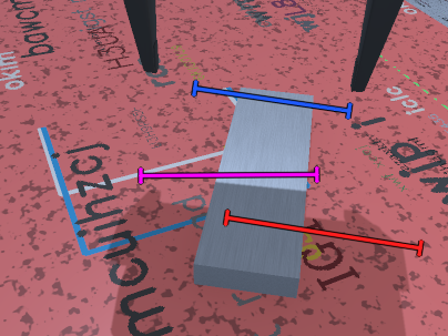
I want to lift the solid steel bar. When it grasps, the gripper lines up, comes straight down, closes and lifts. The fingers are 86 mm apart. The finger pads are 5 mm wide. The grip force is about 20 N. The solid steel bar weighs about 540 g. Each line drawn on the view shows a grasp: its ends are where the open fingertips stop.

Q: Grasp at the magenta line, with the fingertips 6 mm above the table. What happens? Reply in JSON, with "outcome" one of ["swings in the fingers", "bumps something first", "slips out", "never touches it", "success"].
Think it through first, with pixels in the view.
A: Open fingertips: (140, 175) and (316, 174)
Way in: clear.
The fingers overlap it by 6 mm from their tips.
Width at the pads: 42 mm
Once gripped, the pads press on it about 10° from head-on.
Weight: about 540 g
Center of mass: (263, 174), 1 mm horizontally from the middle of where it's gripped
The pads can hold that.
Answer: {"outcome": "success"}
